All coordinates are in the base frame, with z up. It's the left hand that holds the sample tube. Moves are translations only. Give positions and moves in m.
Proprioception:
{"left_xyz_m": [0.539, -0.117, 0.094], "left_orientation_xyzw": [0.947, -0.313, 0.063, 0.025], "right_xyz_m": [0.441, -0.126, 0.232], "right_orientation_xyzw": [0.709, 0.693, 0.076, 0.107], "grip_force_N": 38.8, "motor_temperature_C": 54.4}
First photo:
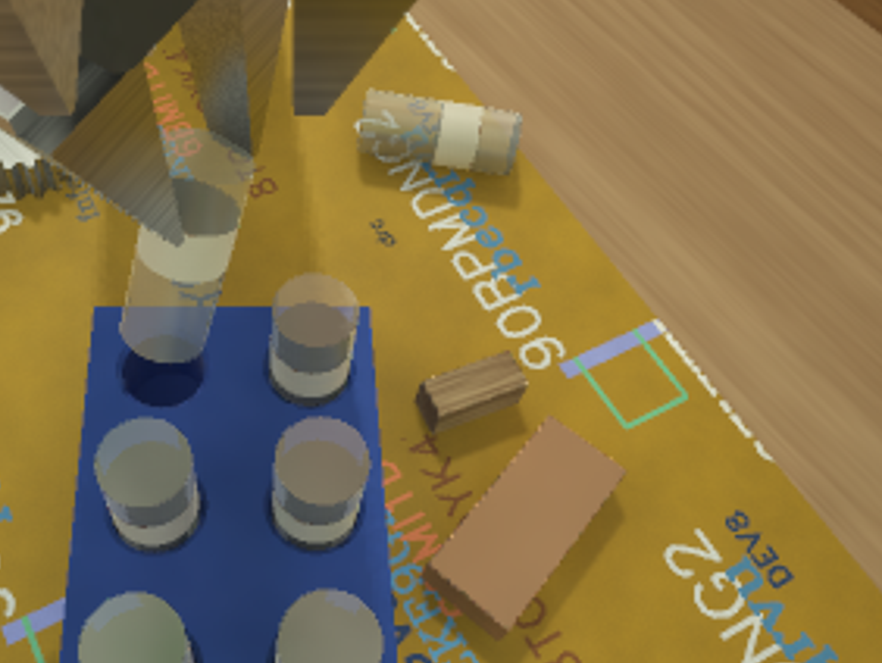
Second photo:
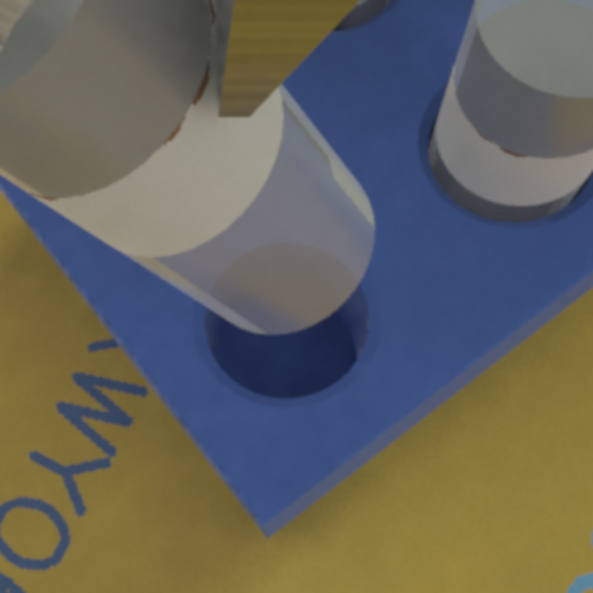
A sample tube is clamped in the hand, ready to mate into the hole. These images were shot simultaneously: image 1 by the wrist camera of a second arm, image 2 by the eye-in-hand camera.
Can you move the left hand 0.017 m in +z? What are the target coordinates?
[0.539, -0.117, 0.111]
